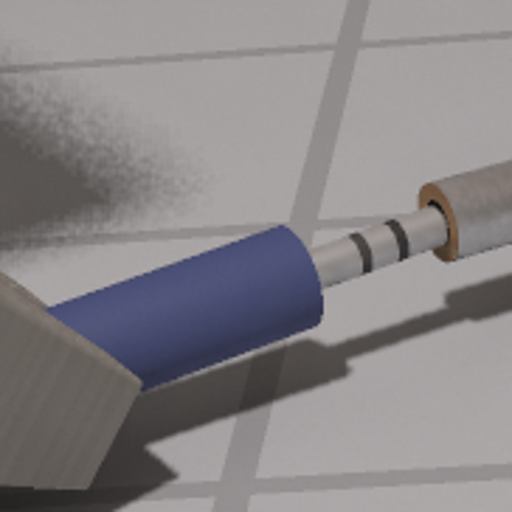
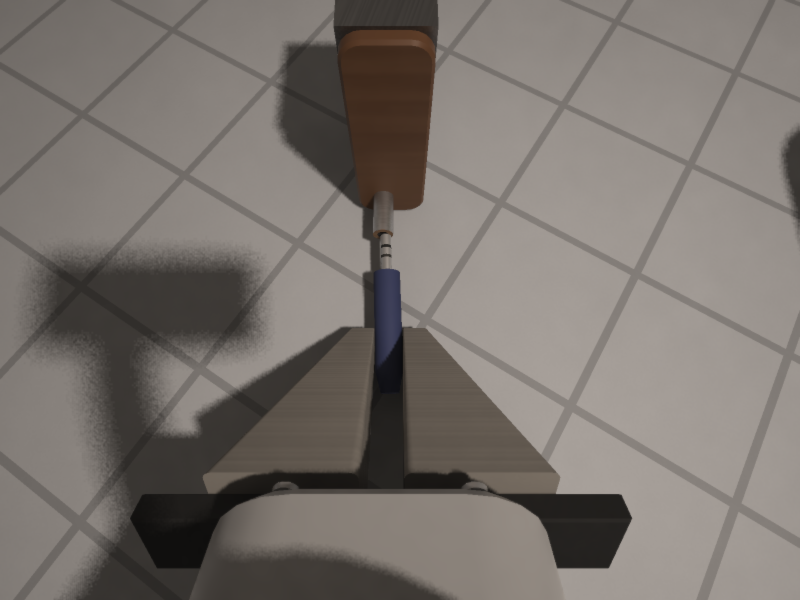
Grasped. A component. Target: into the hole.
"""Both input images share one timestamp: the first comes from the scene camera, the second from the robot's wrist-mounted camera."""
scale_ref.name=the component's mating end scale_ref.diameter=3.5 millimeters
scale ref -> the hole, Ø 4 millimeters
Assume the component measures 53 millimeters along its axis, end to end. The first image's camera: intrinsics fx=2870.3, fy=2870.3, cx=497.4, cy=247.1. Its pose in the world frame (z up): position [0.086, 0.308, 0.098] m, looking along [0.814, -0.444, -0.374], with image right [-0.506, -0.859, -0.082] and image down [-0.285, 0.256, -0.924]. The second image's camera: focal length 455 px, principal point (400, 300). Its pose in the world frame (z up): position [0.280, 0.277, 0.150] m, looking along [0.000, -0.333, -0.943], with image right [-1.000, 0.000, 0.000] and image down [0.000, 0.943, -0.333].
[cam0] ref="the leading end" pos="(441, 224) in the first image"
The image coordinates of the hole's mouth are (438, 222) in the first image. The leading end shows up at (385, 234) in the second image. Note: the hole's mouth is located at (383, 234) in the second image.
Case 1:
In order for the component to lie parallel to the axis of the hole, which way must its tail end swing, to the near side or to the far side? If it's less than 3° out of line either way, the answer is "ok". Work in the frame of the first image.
ok
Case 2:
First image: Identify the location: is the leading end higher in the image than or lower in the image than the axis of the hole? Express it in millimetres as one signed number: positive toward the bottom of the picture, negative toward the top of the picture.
0
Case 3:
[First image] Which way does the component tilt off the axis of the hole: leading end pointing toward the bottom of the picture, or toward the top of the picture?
Up
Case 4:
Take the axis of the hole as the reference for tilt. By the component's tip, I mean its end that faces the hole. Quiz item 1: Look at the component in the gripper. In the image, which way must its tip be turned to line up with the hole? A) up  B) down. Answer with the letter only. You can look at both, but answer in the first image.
B
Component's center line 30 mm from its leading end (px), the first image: (120, 340)
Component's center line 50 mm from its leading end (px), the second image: (389, 382)
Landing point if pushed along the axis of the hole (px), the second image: (385, 234)
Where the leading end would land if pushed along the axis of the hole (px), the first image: (443, 223)
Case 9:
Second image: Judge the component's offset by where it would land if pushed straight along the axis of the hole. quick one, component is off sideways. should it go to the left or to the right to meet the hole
to the left
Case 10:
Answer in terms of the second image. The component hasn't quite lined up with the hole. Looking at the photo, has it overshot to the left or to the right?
It has overshot to the right.
